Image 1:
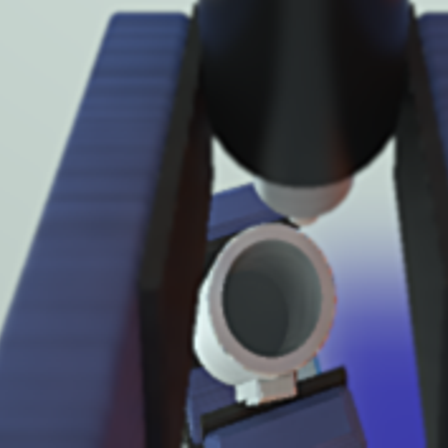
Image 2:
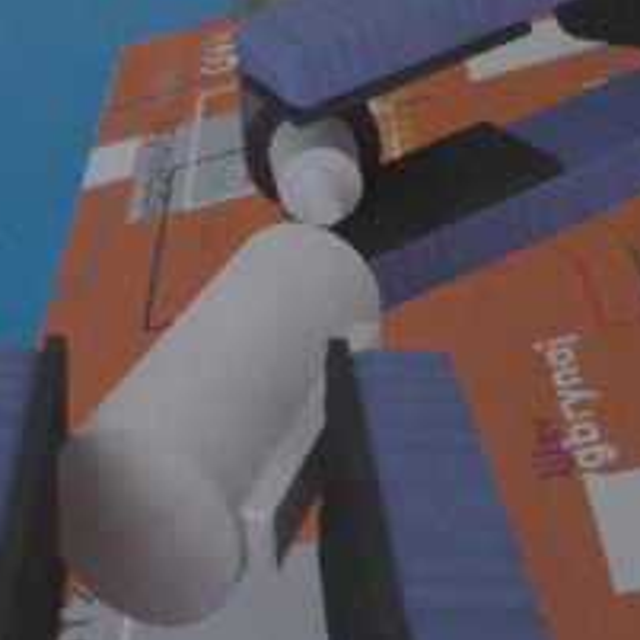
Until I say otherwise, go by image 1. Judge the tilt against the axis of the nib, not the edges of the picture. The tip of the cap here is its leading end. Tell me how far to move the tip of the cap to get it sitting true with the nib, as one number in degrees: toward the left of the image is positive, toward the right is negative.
7°
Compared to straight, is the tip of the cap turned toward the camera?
Yes
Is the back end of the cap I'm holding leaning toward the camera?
No.
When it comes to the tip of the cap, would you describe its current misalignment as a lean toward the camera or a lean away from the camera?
Toward
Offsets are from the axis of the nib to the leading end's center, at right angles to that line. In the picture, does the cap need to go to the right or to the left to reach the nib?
It needs to go to the right.
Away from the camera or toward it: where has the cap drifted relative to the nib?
Away from it
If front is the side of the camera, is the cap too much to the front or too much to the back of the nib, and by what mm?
Too much to the back, 3.8 mm.
